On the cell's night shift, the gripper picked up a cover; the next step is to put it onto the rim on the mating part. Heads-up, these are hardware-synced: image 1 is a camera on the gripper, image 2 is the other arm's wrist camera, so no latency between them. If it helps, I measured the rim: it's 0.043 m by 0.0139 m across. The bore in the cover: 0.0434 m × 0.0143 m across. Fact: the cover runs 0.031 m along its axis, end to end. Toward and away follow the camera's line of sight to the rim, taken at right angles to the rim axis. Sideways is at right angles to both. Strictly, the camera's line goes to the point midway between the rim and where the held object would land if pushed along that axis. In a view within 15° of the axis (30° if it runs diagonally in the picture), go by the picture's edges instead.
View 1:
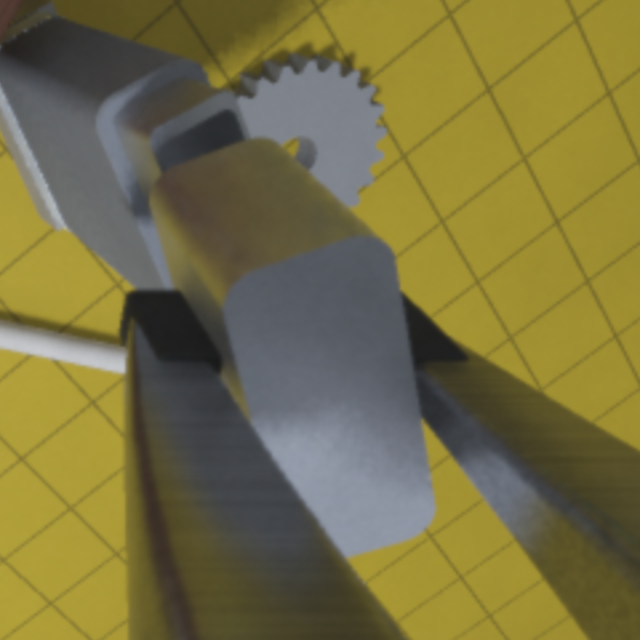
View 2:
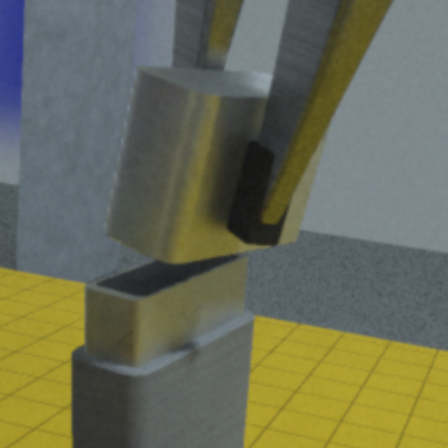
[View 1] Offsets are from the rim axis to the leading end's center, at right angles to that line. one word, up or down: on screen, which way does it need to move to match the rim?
up
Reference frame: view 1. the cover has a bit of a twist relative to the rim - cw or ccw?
cw
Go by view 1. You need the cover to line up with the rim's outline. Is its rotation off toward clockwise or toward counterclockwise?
It's off toward clockwise.
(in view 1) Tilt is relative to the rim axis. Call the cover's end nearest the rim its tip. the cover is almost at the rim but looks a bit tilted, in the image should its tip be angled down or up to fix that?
its tip should be angled down.
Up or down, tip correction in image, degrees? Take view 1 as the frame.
Down 10°
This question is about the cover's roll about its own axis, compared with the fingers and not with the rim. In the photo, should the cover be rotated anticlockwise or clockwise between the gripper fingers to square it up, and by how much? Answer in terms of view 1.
It should be rotated 23° clockwise between the fingers.
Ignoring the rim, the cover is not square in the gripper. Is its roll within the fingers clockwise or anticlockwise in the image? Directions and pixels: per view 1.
Anticlockwise
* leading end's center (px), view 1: (244, 293)
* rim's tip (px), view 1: (236, 232)
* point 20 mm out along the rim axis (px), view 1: (309, 277)
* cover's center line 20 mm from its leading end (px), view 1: (299, 367)
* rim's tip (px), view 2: (171, 269)
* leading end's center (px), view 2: (206, 235)
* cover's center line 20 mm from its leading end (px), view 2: (230, 140)
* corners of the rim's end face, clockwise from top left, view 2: (80, 286), (199, 242), (251, 254), (137, 301)
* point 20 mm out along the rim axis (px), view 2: (175, 172)
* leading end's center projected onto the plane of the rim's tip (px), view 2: (204, 267)
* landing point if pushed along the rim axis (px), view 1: (222, 277)
